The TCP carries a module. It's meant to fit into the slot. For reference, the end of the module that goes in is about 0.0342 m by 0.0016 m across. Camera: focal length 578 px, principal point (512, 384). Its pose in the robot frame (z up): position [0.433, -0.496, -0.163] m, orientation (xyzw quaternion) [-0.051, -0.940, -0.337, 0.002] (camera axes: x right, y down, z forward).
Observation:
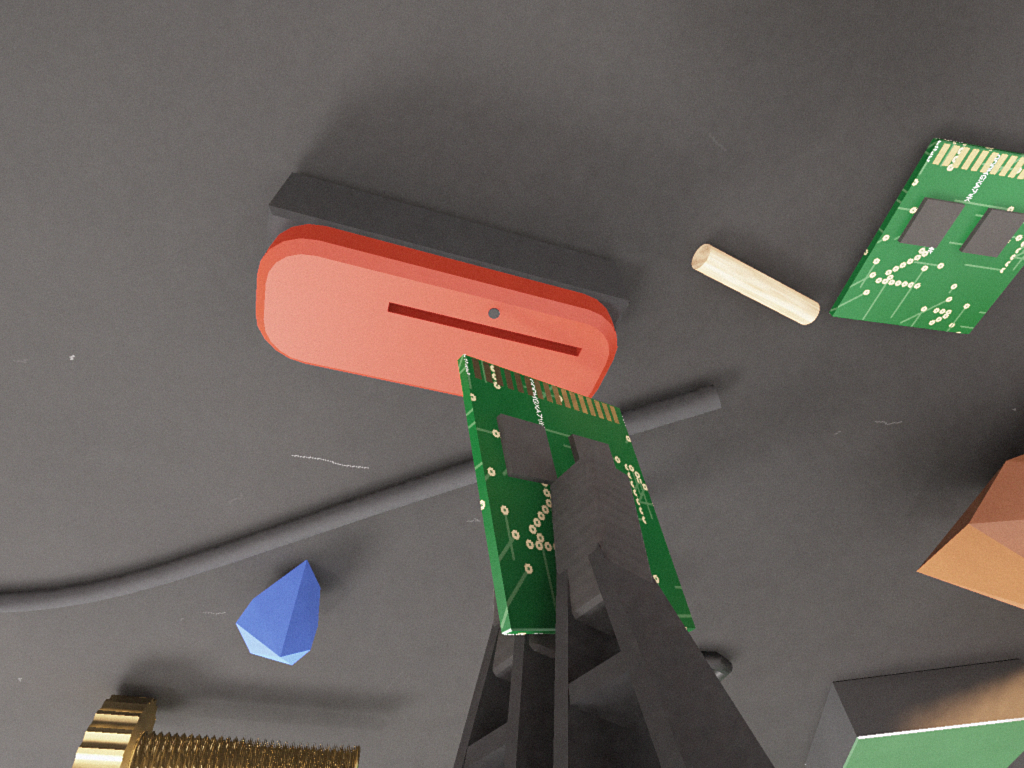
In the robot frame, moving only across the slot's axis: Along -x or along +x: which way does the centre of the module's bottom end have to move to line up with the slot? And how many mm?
9 mm +x
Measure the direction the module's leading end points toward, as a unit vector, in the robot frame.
[0.12, -0.27, -0.95]
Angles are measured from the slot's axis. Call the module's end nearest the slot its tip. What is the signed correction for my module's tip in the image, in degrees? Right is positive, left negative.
7°
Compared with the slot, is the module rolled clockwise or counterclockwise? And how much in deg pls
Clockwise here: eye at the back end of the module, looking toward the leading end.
20 degrees clockwise
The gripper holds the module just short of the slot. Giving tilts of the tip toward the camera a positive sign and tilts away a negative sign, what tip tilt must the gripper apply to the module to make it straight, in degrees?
-16°
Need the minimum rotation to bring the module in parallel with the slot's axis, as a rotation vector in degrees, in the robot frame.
[16, 7, 0]
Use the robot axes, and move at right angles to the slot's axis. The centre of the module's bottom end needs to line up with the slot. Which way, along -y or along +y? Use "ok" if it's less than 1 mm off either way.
-y
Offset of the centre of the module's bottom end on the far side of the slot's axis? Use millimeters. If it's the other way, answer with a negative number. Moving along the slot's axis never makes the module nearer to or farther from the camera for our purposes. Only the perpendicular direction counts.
3
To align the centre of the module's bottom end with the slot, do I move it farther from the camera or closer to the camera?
Closer
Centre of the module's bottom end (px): (546, 385)
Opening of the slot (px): (487, 330)
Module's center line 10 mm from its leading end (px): (560, 438)
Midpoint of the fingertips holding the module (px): (559, 506)
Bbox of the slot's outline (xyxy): [387, 302, 582, 356]
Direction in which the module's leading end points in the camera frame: [-0.18, -0.80, 0.57]
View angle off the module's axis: 56 degrees
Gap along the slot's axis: 12 mm
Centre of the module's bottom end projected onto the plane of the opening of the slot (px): (540, 342)
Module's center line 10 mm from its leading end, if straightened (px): (552, 428)
